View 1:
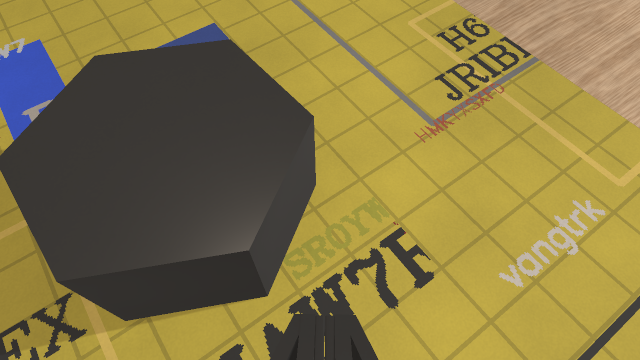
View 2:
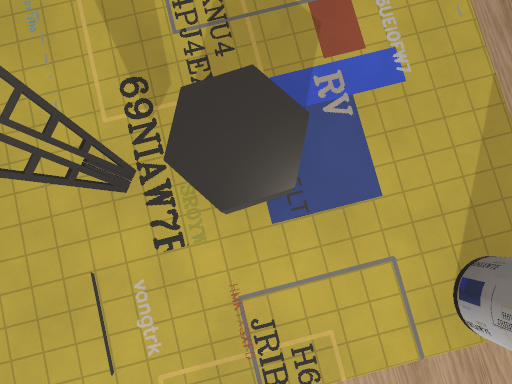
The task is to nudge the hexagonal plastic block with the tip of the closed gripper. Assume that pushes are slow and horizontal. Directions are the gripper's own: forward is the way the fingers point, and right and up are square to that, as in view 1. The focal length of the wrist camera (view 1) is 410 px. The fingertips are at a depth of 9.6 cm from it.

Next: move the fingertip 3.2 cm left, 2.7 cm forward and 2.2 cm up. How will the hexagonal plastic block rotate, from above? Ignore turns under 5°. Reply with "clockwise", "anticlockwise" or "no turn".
no turn

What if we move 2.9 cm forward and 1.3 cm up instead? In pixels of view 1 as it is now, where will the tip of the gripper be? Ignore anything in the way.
(325, 227)

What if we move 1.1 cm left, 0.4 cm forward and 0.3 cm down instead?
(278, 332)

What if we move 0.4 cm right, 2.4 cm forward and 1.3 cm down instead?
(337, 314)

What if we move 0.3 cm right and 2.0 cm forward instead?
(335, 283)
